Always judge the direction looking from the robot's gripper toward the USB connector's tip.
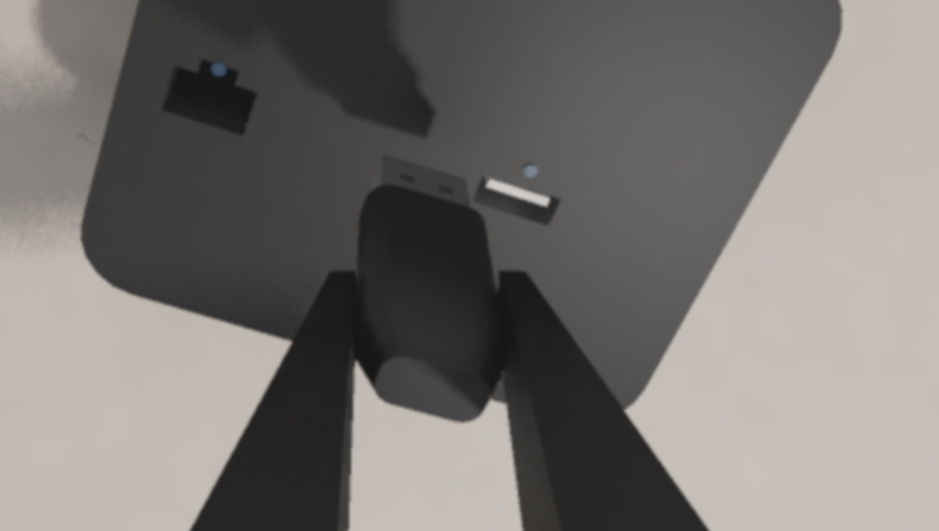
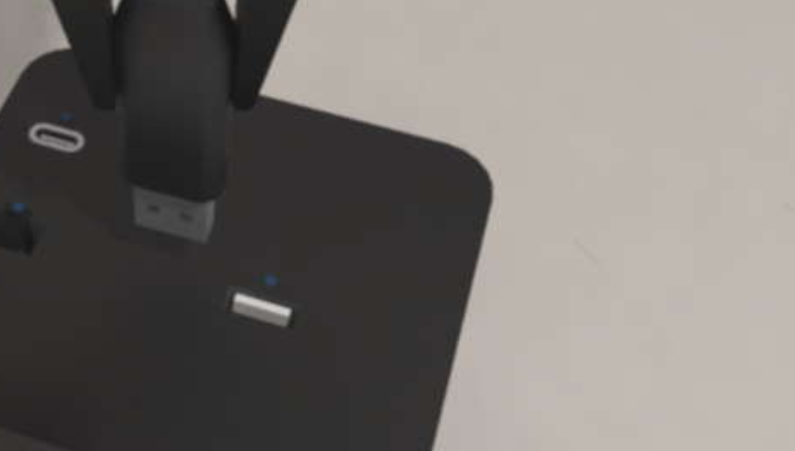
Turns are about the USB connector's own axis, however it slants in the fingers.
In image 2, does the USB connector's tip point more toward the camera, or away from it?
Away

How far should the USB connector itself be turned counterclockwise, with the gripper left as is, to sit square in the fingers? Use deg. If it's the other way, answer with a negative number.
18
